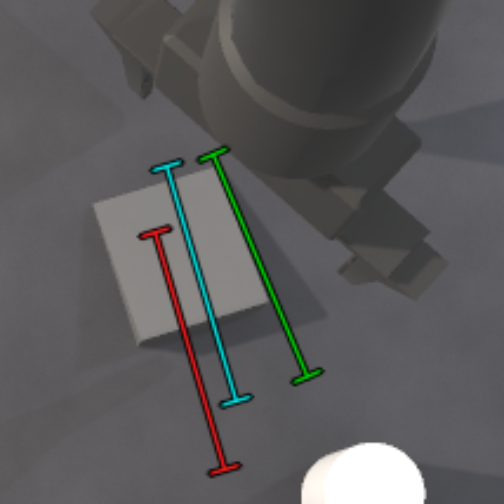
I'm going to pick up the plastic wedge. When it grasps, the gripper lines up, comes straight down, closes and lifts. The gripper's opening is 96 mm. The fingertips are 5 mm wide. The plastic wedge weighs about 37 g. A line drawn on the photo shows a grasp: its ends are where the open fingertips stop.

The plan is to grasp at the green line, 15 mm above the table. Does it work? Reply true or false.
false
